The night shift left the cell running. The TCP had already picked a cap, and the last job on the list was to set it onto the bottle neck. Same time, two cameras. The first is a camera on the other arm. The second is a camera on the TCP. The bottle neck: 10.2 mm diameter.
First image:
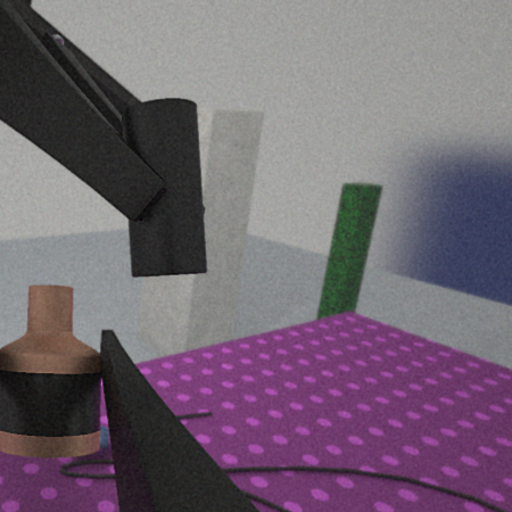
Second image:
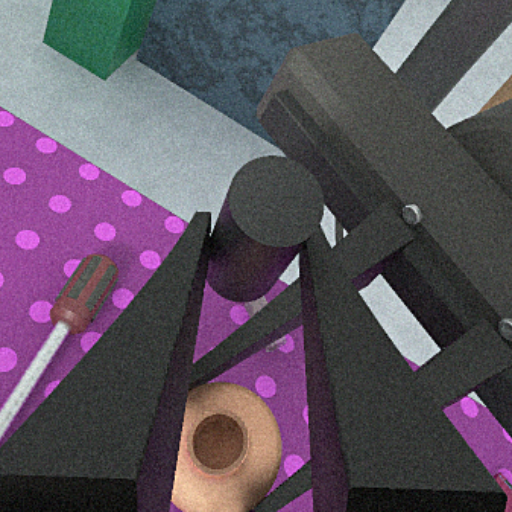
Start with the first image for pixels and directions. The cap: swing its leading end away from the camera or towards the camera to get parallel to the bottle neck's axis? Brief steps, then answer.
Leading end at (168, 275)
30 mm back along its center line: (159, 116)
If it were straight, that would be at (169, 122)
The difference has a component of 7.8 px towards the camera
At about 2.26 px/mm, that's 7.8 / 2.26 = 3.5 mm
Its tail end leans asin(3.5 / 30) = 7° that way, so its leading end points away from the camera
=> towards
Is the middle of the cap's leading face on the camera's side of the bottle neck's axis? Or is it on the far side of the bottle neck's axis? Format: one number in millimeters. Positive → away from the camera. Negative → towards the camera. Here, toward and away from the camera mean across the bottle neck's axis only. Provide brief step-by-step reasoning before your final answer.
Leading end at (168, 275), bottle neck at (51, 286)
Gap along the axis ≈ 1.1 mm
Pushed straight on, it lands at (168, 281)
Its miss has a component of 8.3 px towards the camera
Scale that way ≈ 0.48 px/mm
Offset = 8.3 / 0.48 = 17.3 mm
=> -17.3
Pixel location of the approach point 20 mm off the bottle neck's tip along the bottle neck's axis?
(53, 200)
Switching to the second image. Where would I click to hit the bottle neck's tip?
(218, 441)
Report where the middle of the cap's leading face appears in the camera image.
(240, 264)
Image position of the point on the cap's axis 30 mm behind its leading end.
(275, 202)
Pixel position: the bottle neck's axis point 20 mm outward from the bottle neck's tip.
(217, 428)
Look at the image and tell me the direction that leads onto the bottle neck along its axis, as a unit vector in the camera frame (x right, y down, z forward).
[-0.08, 0.47, 0.88]
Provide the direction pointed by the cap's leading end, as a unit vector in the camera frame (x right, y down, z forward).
[-0.22, 0.45, 0.87]
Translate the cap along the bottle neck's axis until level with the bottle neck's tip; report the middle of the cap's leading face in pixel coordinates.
(240, 266)
